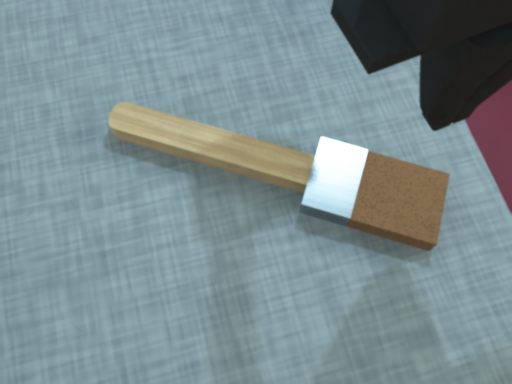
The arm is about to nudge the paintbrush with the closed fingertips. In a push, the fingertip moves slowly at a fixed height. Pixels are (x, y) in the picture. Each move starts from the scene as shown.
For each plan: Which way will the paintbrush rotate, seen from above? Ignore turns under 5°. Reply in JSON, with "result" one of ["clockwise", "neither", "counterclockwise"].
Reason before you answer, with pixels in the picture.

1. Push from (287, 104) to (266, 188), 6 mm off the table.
Center of mass: (301, 172)
Looking along the push, its line passes 17 mm right of the center of mass.
Pushing on the right turns it counterclockwise.
Answer: {"result": "counterclockwise"}

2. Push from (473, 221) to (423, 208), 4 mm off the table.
Center of mass: (301, 172)
Looking along the push, its line passes 1 mm left of the center of mass.
That leaves almost no lever to turn it.
Answer: {"result": "neither"}

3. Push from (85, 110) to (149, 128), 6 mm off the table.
Center of mass: (301, 172)
The line of the push goes through the center of mass.
That leaves almost no lever to turn it.
Answer: {"result": "neither"}

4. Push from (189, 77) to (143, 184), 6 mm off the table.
Center of mass: (301, 172)
Looking along the push, its line passes 79 mm right of the center of mass.
Pushing on the right turns it counterclockwise.
Answer: {"result": "counterclockwise"}

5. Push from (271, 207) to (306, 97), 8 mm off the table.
Center of mass: (301, 172)
Looking along the push, its line passes 10 mm left of the center of mass.
Pushing on the left turns it clockwise.
Answer: {"result": "clockwise"}

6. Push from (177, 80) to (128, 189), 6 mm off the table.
Center of mass: (301, 172)
Looking along the push, its line passes 85 mm right of the center of mass.
Pushing on the right turns it counterclockwise.
Answer: {"result": "counterclockwise"}
